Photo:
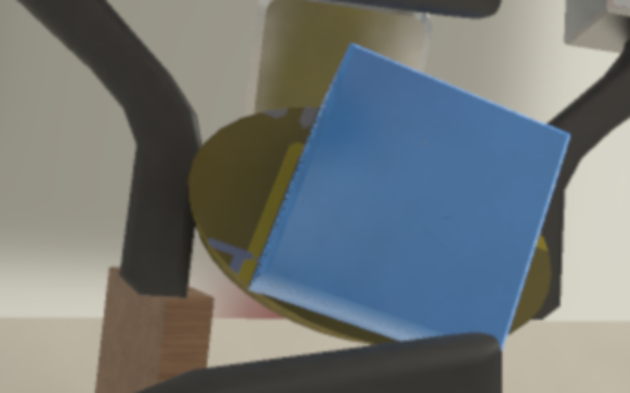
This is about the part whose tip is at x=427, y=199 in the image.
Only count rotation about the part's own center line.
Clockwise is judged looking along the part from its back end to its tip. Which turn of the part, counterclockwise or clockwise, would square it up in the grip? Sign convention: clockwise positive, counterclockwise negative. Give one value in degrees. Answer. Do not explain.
15
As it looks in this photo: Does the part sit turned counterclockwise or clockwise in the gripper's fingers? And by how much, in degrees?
15° clockwise
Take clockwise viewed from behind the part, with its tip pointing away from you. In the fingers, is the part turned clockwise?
no
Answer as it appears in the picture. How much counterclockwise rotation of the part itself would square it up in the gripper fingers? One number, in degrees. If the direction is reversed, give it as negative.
15
